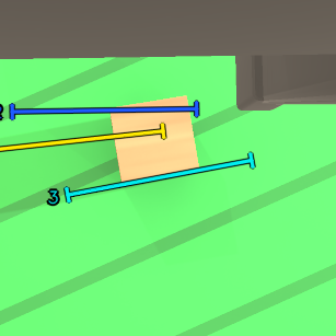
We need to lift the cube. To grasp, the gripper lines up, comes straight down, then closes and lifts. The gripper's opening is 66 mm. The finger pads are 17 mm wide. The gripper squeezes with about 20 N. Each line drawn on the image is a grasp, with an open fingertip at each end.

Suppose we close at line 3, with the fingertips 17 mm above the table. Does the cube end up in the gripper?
Yes.
